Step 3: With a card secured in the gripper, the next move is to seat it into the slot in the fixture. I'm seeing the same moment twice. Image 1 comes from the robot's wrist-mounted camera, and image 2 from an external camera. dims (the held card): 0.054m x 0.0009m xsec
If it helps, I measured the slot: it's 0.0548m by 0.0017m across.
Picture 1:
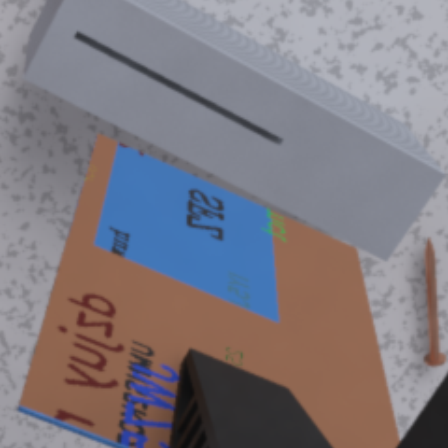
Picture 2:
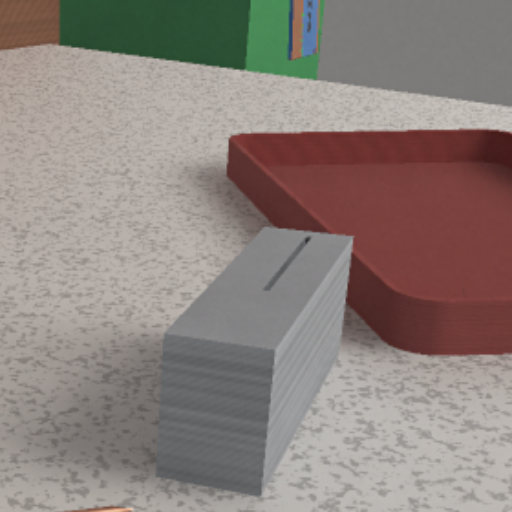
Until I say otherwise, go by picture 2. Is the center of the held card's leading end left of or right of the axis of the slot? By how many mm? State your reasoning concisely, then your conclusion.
Tip at (304, 56), slot at (288, 261)
Gap along the axis ≈ 56.1 mm
Pushed straight in, it lands at (283, 266)
Its miss has a component of 4.9 px left
Scale that way ≈ 3.66 px/mm
Offset = 4.9 / 3.66 = 1.3 mm
=> 1.3 mm left
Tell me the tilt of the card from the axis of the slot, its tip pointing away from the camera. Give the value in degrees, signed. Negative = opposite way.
-6
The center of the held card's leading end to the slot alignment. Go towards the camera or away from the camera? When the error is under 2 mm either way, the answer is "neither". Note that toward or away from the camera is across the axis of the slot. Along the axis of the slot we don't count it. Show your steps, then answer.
Picture 2: tip at (304, 56), slot at (288, 261)
Picture 1: tip at (229, 193), slot at (182, 90)
Let g be the gap along the axis, d the offset away from picture 2's camera, and s the offset to the right in picture 2
s ≈ -1.3 mm
In picture 2 it looks 52.3 mm out along the axis: 0.96 g + 0.29 d = 52.3
In picture 1 it looks 3.3 mm across the axis (right is positive): -0.83 d + 0.56 s = 3.3
Solving: g = 55.9 mm, d = -4.9 mm
=> Away
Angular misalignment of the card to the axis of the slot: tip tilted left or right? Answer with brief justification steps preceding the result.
Tip at (304, 56)
10 mm back along its center line: (305, 15)
If it were straight, that would be at (308, 15)
The difference has a component of 2.7 px left
At about 4.04 px/mm, that's 2.7 / 4.04 = 0.7 mm
Its rear end leans asin(0.7 / 10) = 4° that way, so its tip points right
=> Right
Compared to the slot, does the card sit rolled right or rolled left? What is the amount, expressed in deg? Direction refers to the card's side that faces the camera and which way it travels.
5 degrees right
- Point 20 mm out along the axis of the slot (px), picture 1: (190, 118)
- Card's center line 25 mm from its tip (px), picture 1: (229, 255)
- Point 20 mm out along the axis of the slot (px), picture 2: (295, 191)
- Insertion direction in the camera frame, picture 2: [0.01, 0.90, 0.43]
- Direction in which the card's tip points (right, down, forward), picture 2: [0.05, 0.95, 0.32]
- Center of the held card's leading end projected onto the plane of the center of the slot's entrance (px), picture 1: (199, 101)
